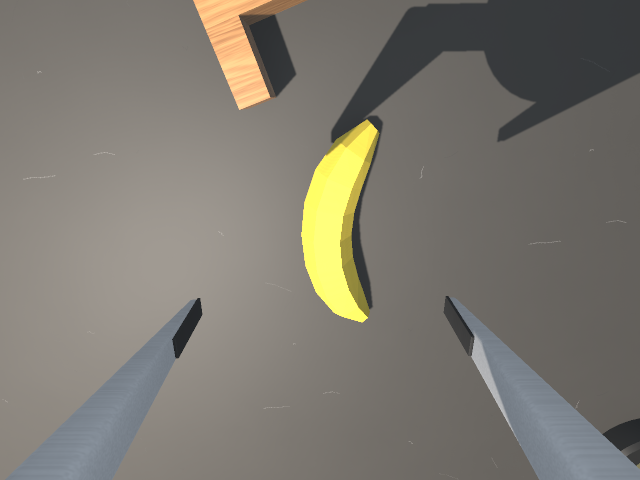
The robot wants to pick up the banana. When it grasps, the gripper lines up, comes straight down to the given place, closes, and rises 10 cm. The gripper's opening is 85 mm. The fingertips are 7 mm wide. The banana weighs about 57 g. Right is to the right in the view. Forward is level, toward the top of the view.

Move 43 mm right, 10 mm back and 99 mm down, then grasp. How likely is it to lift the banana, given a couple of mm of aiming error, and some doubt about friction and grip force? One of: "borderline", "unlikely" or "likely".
unlikely
